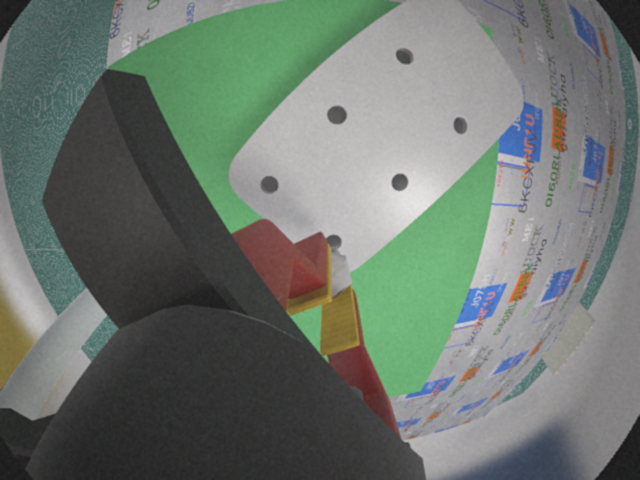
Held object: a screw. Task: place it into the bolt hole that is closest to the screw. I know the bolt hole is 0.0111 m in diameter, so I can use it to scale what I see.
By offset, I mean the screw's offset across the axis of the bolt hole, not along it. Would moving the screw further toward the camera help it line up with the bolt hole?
No

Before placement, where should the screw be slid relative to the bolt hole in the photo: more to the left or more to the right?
It should be slid more to the right.

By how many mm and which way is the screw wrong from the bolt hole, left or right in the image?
2.0 mm left

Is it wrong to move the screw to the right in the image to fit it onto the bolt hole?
No
